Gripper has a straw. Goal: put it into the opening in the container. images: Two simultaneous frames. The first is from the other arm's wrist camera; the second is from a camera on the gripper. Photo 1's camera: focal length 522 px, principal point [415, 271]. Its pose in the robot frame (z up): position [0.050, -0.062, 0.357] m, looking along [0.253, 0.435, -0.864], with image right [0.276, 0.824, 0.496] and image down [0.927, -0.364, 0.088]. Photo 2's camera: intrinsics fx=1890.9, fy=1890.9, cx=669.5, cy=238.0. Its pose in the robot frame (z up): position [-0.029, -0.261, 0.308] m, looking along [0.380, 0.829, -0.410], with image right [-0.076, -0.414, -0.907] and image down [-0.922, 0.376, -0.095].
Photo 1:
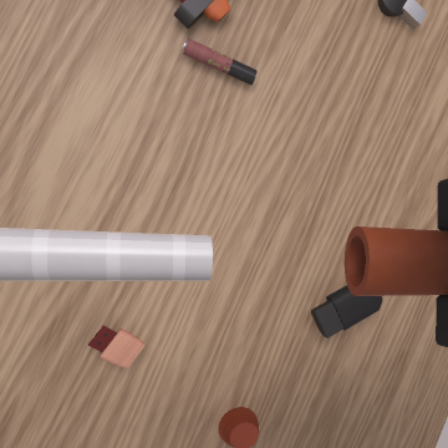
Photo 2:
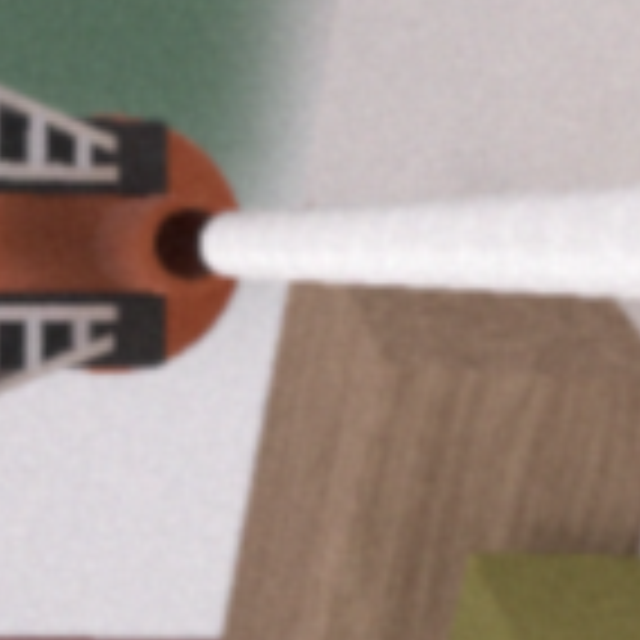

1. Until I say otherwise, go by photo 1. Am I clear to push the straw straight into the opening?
Yes. It's lined up and straight, so slide it straight in.
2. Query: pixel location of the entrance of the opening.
[356, 261]
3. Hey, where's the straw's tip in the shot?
[210, 258]
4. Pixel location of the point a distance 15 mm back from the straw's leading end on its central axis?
[108, 256]
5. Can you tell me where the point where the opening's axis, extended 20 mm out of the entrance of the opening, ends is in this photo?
[250, 259]
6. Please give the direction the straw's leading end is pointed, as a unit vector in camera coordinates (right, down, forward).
[0.89, 0.01, 0.46]
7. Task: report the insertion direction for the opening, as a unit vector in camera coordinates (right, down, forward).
[0.89, 0.01, 0.46]
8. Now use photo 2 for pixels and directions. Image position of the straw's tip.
[234, 243]
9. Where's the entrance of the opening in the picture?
[190, 244]
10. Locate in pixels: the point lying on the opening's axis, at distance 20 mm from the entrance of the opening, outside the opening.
[227, 243]
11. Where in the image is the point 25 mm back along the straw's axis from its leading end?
[291, 243]
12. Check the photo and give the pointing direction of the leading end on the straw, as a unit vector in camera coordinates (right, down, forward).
[-0.45, 0.00, 0.89]
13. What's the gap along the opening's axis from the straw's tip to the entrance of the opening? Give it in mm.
26.8 mm
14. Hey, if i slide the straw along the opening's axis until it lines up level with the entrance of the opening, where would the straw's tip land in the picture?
[185, 244]
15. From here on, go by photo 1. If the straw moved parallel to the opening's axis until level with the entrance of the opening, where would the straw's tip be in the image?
[357, 261]
